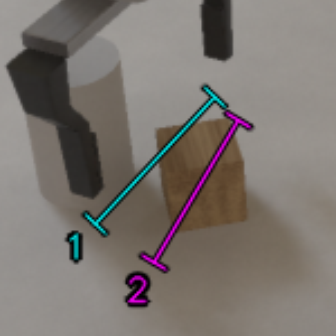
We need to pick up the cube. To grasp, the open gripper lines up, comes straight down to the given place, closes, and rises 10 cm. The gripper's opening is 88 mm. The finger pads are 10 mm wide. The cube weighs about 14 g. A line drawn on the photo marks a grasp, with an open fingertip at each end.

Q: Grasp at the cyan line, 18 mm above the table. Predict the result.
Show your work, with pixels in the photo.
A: Open fingertips: (95, 223) and (214, 97)
Way in: clear.
The fingers overlap it by 11 mm from their tips.
They only catch its edge, so the first finger pushes it aside.
Answer: A finger catches its edge, and pushes it aside.
